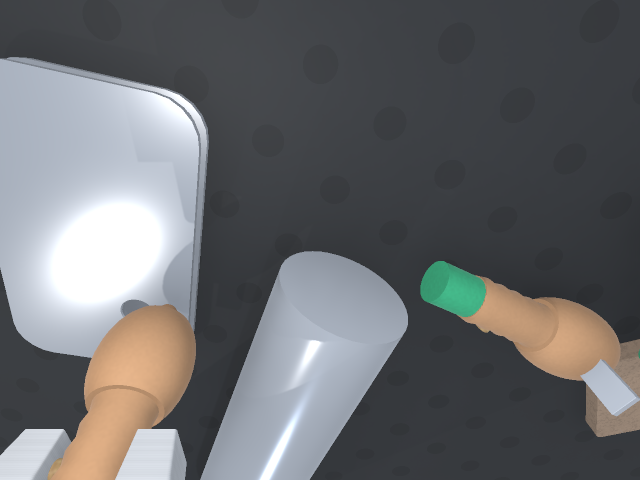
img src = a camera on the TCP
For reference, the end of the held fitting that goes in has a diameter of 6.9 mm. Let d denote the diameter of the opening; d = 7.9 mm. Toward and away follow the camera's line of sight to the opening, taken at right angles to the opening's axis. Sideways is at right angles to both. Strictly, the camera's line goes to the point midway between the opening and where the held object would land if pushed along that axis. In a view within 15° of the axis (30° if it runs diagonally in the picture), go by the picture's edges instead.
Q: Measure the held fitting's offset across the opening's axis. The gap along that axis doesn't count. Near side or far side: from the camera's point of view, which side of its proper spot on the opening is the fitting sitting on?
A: Near side
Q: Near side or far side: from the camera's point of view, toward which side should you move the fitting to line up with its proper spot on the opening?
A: Far side
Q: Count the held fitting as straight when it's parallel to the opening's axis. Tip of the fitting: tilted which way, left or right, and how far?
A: 4° to the left
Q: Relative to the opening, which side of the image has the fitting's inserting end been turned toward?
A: Left
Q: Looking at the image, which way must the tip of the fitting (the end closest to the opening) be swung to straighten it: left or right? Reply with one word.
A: right
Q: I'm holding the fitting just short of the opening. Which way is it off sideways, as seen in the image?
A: Right.
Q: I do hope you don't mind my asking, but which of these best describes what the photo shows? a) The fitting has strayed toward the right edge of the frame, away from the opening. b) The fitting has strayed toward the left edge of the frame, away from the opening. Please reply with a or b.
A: a
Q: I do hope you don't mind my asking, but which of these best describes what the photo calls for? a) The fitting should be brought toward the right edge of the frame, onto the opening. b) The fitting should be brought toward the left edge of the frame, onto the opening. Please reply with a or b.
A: b
